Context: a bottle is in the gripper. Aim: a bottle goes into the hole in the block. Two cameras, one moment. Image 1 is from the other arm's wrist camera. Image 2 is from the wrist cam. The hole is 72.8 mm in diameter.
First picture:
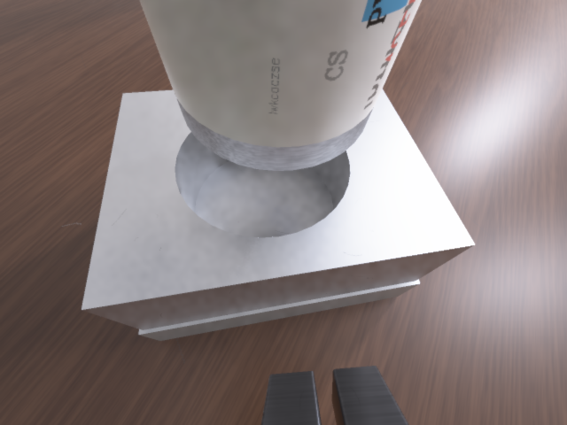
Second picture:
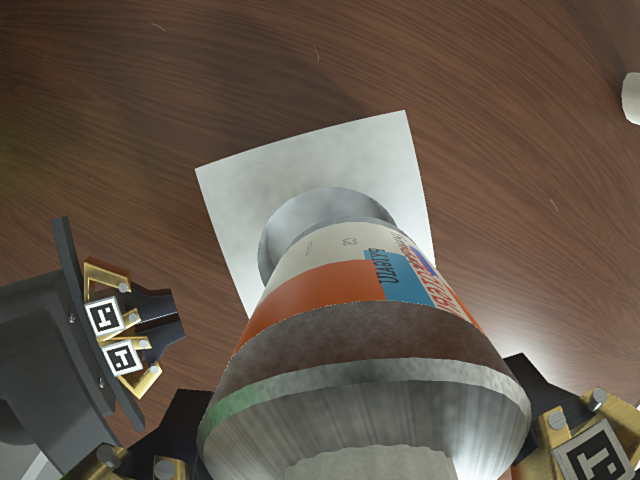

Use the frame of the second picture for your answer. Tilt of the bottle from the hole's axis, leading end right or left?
Right
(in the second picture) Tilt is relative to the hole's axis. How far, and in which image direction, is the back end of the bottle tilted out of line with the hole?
5° to the left
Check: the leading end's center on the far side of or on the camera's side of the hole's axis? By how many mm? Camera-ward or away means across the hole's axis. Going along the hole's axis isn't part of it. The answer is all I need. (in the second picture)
5 mm to the far side
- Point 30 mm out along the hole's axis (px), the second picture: (336, 288)
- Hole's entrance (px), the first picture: (264, 159)
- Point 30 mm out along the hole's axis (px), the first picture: (263, 96)
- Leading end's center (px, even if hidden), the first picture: (276, 98)
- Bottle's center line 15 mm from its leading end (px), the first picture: (277, 57)
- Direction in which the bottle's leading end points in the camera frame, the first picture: [-0.05, 0.44, 0.90]
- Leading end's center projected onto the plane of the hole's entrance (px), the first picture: (275, 148)
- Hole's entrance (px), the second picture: (331, 261)
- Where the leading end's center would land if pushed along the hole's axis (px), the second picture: (345, 268)
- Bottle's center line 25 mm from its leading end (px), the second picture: (355, 324)
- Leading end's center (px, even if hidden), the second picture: (352, 291)
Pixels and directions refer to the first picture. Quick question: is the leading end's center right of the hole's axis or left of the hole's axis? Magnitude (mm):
5 mm right
